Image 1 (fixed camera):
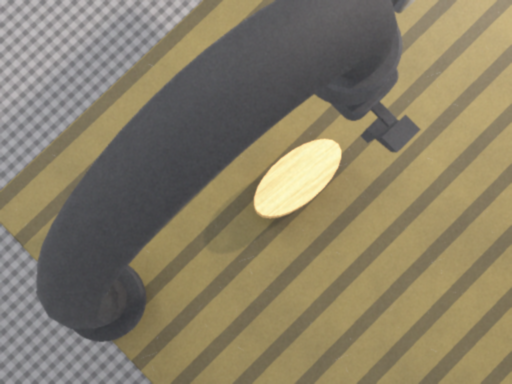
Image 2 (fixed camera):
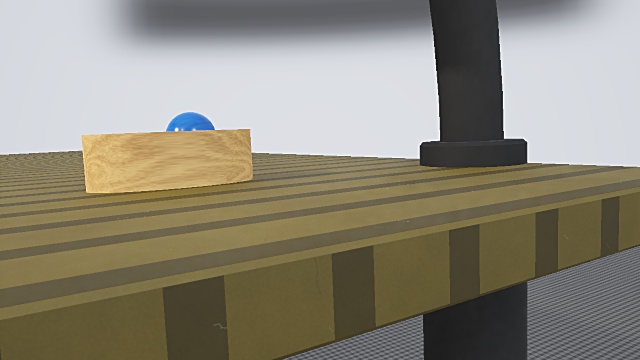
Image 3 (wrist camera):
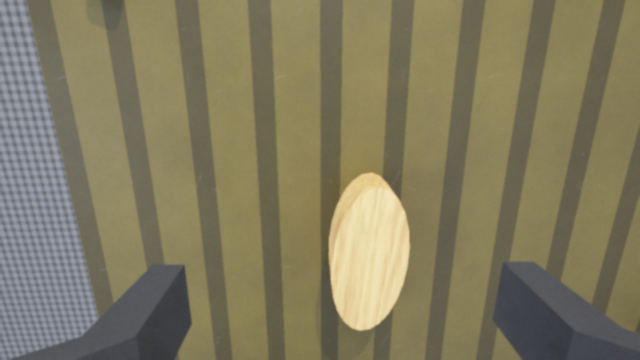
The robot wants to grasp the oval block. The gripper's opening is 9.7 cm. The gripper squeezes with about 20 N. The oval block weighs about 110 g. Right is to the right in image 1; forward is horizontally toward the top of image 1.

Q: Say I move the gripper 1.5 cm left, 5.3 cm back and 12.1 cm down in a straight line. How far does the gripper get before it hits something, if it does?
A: All the way
